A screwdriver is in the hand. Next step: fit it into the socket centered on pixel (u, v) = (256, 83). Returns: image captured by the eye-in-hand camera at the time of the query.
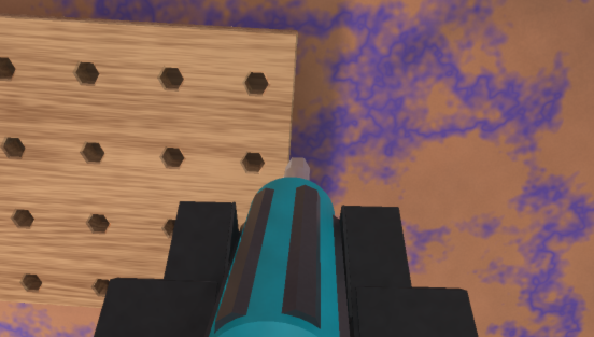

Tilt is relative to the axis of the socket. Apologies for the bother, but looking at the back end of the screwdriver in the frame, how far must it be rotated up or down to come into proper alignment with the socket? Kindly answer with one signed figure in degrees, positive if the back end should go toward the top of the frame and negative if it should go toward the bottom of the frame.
+2°

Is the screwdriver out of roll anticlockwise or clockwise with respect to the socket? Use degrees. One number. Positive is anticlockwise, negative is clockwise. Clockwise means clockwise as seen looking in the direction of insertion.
2

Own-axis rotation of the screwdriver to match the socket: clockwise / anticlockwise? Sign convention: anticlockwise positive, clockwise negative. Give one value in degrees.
-2

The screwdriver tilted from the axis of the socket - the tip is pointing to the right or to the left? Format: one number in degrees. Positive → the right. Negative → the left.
3

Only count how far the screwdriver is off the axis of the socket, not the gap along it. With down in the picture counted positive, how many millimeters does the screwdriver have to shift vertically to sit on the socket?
-25 mm
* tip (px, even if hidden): [297, 167]
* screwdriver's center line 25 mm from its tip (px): [294, 196]
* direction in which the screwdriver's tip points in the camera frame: [0.09, -0.37, 0.93]
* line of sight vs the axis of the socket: 9 degrees

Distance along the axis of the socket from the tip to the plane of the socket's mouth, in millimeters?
Can't tell exactly from nearly end-on: probably 4 to 22 mm. A side view would help.
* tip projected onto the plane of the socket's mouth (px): [297, 152]
